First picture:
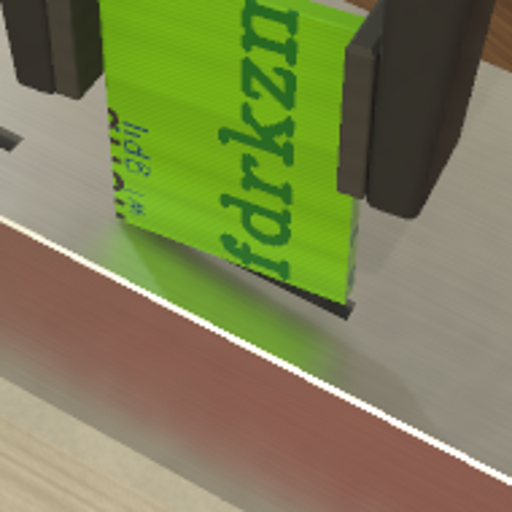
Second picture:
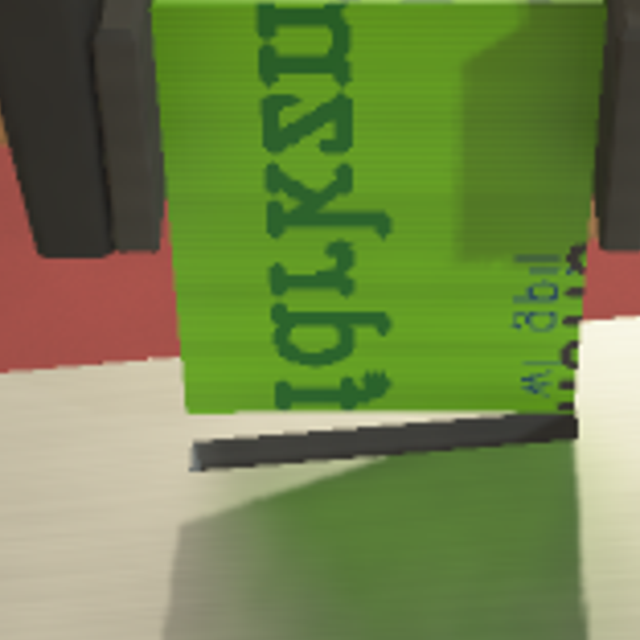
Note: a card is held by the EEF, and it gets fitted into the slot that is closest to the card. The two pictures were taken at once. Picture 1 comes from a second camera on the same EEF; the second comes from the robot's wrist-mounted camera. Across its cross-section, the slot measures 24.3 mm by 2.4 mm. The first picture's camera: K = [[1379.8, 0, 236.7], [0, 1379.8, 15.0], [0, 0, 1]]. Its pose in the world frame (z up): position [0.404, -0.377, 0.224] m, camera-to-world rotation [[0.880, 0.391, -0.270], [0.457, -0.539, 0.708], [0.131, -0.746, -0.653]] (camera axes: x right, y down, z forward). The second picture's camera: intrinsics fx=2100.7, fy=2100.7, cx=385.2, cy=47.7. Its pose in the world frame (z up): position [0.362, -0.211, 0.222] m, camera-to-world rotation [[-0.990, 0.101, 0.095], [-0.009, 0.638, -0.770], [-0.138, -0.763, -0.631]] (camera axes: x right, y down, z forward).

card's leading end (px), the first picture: (231, 253)
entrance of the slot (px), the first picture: (237, 254)
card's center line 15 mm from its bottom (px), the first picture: (231, 138)
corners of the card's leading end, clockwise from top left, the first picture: (127, 205), (353, 289), (344, 306), (116, 219)
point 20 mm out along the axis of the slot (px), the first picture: (267, 108)
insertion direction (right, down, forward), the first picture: [-0.13, 0.75, 0.65]
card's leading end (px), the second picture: (380, 402)
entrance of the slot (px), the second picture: (382, 440)
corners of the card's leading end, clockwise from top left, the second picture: (188, 390), (571, 388), (573, 414), (186, 415)
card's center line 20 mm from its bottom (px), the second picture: (379, 162)
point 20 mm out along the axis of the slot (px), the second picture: (333, 211)
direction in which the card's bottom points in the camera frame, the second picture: [0.00, 0.78, 0.62]
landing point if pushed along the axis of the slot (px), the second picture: (384, 420)
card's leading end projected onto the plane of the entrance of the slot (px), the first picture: (229, 265)

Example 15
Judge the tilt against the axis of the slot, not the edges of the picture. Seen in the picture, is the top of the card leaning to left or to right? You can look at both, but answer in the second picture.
right

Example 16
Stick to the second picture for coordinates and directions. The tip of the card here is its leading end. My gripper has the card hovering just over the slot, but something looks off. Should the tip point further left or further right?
Further right.

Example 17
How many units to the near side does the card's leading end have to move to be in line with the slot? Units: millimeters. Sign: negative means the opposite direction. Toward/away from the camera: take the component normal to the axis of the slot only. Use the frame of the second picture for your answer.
1.5

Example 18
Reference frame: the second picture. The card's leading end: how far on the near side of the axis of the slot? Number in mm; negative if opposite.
-1.5

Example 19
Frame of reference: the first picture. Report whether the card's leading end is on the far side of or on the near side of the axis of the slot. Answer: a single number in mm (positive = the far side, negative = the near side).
-1.5
